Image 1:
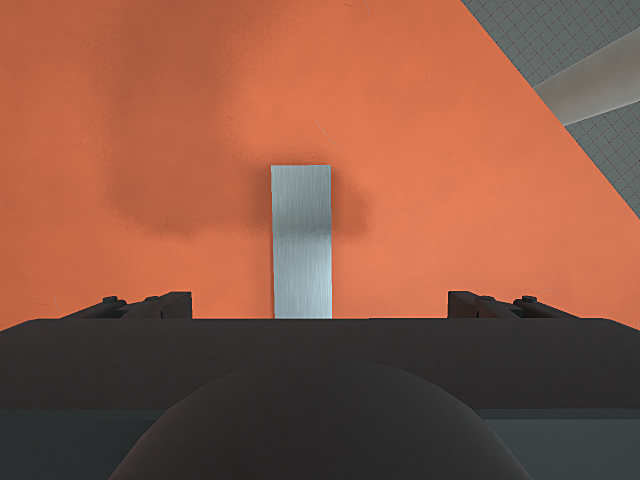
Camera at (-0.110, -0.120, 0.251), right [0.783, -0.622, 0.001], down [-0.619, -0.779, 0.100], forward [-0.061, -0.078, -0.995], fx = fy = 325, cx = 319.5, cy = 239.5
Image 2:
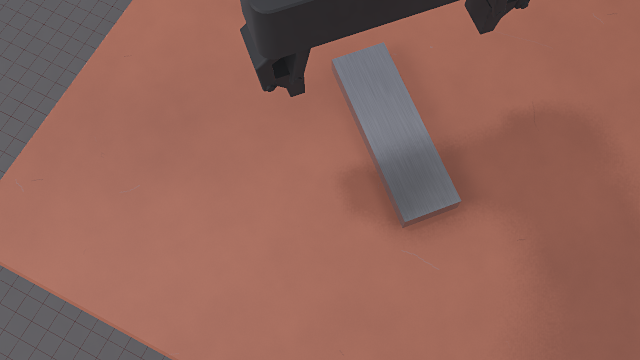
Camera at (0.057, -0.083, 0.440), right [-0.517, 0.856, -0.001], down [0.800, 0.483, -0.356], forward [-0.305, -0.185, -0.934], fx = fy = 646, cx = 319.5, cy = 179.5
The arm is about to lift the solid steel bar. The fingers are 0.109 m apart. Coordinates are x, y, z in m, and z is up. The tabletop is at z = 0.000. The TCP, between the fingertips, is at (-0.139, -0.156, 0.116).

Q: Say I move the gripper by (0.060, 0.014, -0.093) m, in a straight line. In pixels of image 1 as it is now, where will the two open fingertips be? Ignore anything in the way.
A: (295, 205) and (451, 204)

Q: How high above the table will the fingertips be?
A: 0.023 m

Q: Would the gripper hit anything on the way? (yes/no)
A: no

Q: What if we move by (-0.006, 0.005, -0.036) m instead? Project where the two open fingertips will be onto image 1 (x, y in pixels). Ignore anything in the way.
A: (204, 293) and (406, 292)

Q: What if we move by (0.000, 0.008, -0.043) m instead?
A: (213, 280) and (408, 280)
